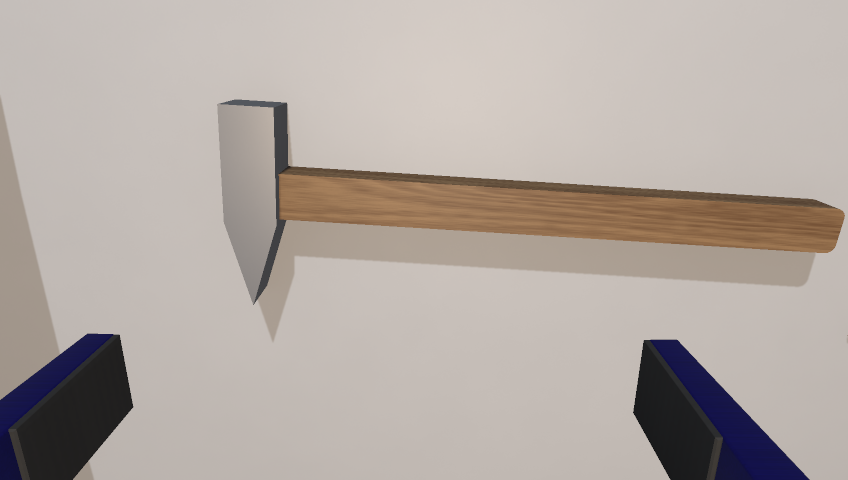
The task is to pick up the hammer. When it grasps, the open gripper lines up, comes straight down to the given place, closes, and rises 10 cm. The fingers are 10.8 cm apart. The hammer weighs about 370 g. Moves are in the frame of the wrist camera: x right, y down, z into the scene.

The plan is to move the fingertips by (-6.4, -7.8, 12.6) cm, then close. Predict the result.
It's held firmly, and lifts cleanly.
